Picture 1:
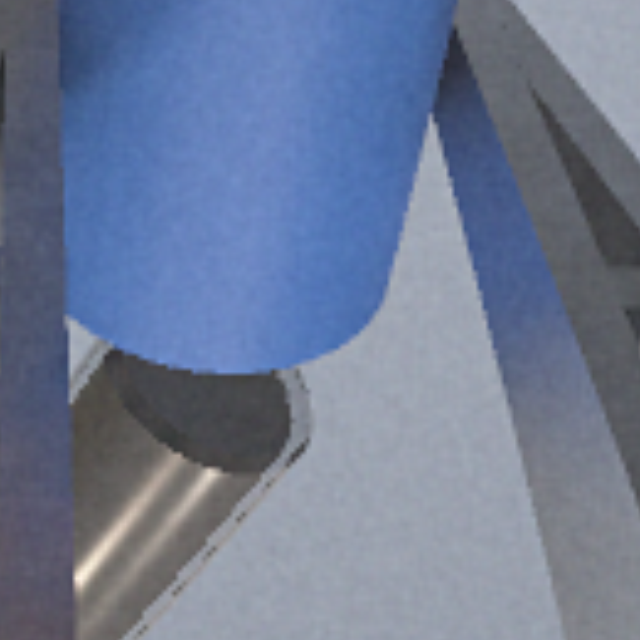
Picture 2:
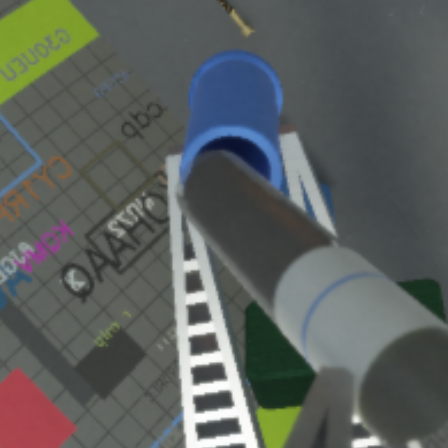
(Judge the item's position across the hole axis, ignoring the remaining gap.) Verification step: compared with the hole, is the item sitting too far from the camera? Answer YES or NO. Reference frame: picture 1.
YES
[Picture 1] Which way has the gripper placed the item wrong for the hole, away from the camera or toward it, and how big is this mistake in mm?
Away from the camera, 4 mm.
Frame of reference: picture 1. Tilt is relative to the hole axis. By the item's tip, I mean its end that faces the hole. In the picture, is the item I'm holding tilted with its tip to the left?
No
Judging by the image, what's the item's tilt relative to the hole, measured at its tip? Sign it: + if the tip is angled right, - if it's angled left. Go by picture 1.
20.0°
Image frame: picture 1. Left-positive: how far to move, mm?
2 mm
